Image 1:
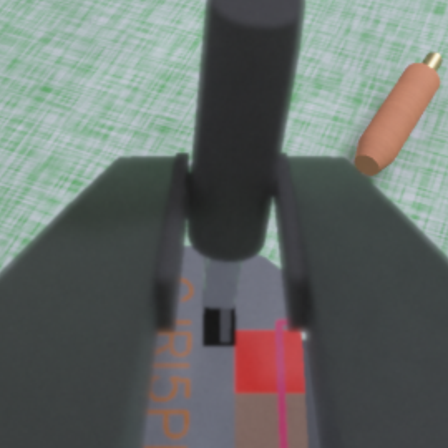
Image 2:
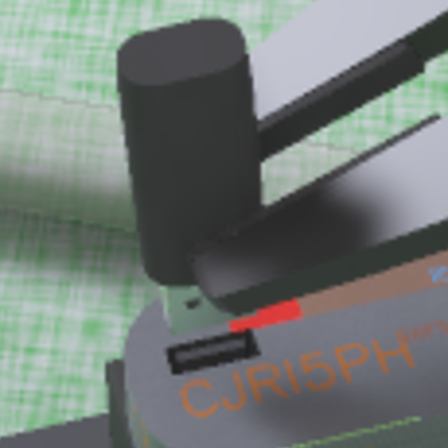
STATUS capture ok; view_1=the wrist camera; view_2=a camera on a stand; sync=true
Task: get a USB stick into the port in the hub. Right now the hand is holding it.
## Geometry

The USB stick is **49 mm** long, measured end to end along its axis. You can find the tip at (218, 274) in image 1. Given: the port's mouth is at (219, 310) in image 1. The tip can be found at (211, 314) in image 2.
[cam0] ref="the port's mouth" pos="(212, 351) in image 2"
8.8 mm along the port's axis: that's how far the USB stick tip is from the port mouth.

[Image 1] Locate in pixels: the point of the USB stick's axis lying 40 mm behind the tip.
(249, 47)
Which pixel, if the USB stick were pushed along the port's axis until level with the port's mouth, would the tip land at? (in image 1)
(219, 310)
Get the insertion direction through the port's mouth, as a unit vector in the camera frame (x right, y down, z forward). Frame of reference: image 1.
[0.00, 0.68, 0.73]
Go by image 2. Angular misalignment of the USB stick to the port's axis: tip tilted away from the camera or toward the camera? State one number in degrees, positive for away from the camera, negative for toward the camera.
-5
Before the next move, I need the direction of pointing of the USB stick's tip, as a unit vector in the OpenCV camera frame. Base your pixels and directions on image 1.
[-0.09, 0.71, 0.70]
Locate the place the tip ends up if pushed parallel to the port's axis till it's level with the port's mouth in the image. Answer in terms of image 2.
(212, 352)
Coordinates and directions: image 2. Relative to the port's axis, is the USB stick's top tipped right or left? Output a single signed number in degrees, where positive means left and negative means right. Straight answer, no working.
4
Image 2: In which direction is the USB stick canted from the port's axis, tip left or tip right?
Right
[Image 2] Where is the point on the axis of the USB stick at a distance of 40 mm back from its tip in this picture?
(187, 102)
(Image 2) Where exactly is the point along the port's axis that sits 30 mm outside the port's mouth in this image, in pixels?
(210, 216)
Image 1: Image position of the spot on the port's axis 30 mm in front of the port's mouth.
(217, 172)
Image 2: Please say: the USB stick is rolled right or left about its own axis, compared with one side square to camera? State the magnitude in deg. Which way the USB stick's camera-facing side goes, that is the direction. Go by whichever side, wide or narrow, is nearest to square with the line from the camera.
Right, 10 degrees
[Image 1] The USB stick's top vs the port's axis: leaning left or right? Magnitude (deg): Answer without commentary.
Right, 5 degrees
